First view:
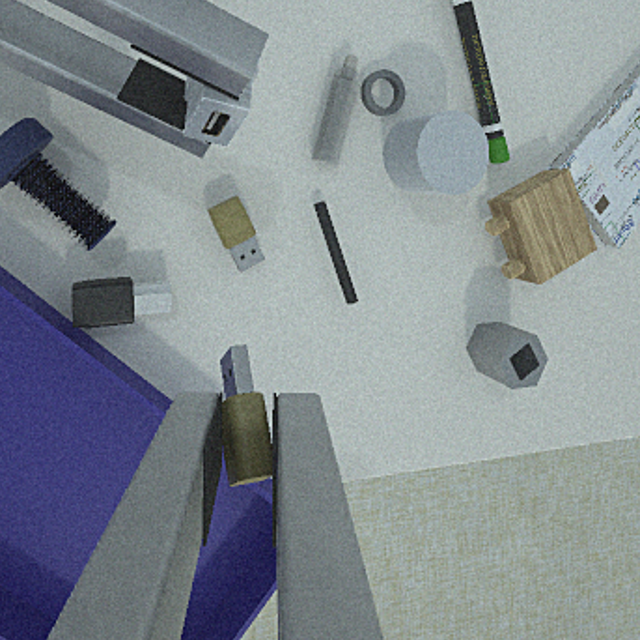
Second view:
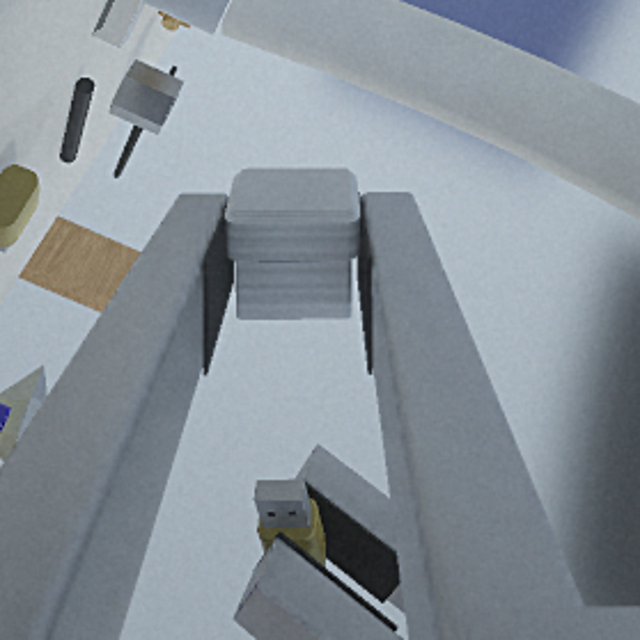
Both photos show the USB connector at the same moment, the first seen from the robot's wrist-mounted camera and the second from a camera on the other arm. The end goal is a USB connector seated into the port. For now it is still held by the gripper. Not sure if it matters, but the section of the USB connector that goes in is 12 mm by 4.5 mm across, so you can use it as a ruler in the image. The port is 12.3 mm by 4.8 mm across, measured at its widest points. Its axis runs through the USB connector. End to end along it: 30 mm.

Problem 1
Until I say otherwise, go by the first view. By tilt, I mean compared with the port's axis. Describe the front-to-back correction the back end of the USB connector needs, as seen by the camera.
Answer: Leaning away from the camera
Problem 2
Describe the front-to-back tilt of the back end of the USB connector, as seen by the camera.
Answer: Leaning toward the camera
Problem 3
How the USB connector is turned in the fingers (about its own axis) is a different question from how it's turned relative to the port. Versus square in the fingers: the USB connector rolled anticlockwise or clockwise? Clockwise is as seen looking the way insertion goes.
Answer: Clockwise
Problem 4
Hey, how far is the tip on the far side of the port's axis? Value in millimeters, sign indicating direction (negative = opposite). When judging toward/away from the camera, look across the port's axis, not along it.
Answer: +8.5
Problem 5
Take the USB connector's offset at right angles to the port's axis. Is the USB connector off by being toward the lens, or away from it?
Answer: Away from the lens, 8.5 mm.
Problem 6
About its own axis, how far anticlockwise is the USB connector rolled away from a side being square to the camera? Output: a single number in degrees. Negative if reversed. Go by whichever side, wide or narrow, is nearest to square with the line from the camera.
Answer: -16.4
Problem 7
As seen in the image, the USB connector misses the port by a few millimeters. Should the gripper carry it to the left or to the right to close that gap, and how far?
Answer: To the left, 10.4 mm
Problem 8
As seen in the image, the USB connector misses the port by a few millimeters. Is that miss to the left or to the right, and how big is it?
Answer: To the right, 10.4 mm
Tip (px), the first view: (232,352)
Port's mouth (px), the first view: (215,124)
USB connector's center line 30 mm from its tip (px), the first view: (251,480)
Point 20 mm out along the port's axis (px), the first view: (209,182)
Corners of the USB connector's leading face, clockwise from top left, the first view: (230,345), (247,344), (235,358), (219,359)
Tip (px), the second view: (278,489)
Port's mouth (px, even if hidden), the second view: (295,293)
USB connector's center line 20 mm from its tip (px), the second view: (292,536)
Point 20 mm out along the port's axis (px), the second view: (296,376)
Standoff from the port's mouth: 64.9 mm
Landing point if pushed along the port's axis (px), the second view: (273,254)
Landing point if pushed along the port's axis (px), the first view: (247,142)
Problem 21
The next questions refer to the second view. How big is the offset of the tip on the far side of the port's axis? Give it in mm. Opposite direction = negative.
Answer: +12.7
